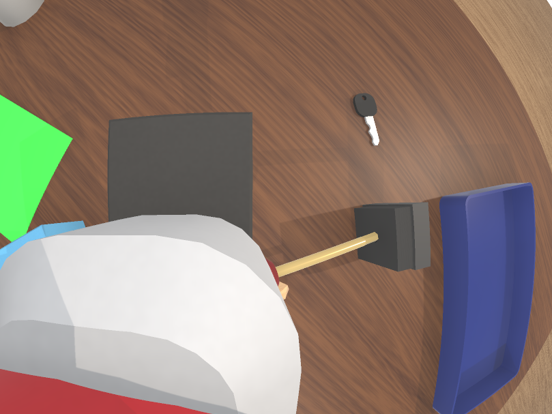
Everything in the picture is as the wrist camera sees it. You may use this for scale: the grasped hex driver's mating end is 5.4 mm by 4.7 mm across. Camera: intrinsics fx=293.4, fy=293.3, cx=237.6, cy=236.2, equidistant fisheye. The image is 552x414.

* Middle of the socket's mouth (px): (375, 237)
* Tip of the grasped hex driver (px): (375, 236)
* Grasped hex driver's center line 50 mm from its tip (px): (301, 263)
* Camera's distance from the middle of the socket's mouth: 18.2 cm
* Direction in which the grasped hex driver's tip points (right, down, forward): [0.94, -0.28, 0.19]
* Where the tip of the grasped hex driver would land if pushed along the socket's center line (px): (379, 235)
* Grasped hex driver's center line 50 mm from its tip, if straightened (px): (295, 249)

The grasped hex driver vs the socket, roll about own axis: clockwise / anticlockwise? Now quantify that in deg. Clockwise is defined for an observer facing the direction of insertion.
Can't tell exactly from this view: probably between 37.0° clockwise and 13.0° anticlockwise. I'd look again from closer, or from another side.

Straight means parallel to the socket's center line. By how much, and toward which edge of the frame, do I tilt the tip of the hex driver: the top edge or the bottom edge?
9.0° toward the bottom edge

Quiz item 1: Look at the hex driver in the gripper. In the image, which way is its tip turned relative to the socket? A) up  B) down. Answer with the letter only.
A

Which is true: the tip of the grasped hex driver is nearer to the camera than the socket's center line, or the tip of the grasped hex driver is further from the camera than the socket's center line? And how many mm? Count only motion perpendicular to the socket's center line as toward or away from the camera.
Nearer, 6 mm

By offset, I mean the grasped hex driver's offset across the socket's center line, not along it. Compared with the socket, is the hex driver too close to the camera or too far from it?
Too close

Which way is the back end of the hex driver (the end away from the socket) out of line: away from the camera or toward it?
Toward it
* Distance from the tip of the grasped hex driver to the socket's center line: 6 mm
